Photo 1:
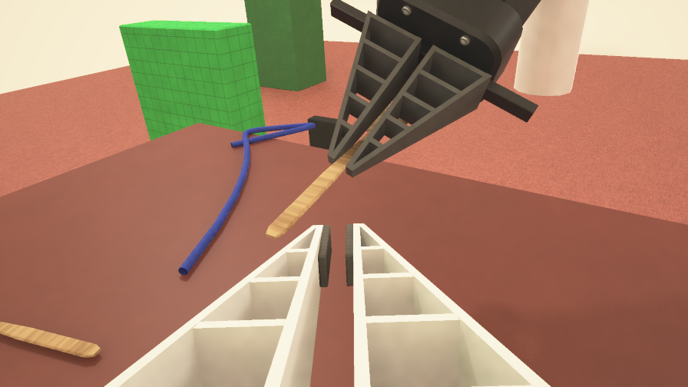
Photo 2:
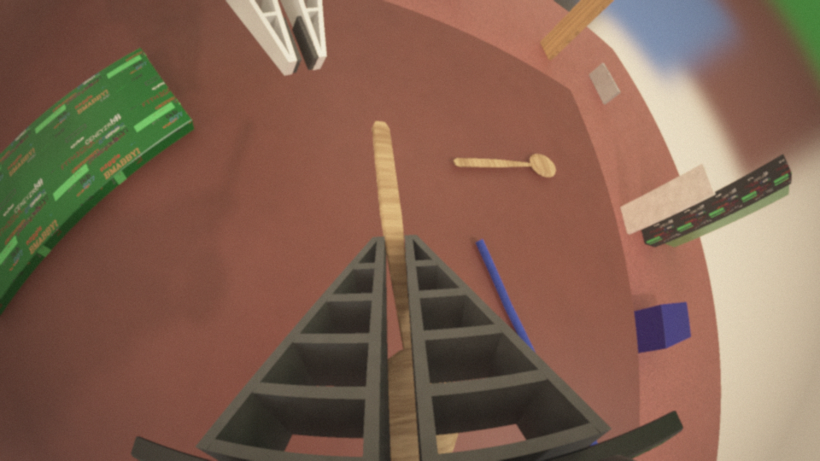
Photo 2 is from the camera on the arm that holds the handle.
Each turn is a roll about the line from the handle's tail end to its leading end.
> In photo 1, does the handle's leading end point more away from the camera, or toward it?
toward
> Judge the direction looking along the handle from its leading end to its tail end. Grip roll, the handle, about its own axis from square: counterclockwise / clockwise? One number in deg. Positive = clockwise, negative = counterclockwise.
-18
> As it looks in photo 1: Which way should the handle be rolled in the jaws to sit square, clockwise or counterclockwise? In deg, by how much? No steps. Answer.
18° clockwise
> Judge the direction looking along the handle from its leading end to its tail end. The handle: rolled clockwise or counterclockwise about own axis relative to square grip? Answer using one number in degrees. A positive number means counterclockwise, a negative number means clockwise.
18
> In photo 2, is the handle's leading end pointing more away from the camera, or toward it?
away
